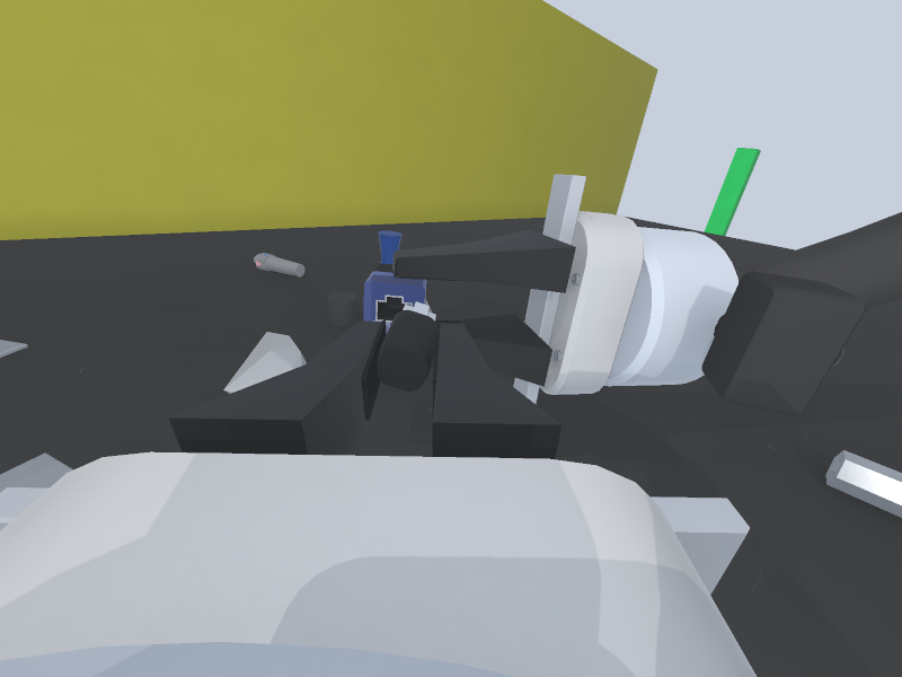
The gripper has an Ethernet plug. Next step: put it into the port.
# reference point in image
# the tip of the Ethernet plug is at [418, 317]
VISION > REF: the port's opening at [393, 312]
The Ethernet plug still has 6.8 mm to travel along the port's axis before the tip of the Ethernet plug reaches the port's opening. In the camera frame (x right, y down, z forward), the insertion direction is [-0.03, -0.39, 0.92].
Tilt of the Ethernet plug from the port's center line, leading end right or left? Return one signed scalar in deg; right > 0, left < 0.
+3
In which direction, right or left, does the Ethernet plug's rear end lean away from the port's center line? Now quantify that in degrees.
Left, 3°
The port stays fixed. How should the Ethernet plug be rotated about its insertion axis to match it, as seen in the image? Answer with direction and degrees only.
counterclockwise 13 degrees
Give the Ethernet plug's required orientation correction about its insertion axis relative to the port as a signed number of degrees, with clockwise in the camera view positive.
-13°
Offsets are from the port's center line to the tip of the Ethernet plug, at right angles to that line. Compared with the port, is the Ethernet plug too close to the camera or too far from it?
Too close
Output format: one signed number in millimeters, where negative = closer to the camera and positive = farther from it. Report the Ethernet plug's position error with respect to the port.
-2.8
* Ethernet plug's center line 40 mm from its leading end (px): [404, 364]
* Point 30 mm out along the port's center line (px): [382, 344]
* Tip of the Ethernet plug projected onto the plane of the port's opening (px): [419, 311]
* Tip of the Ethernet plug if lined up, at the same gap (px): [391, 318]
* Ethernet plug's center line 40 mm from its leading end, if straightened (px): [410, 368]
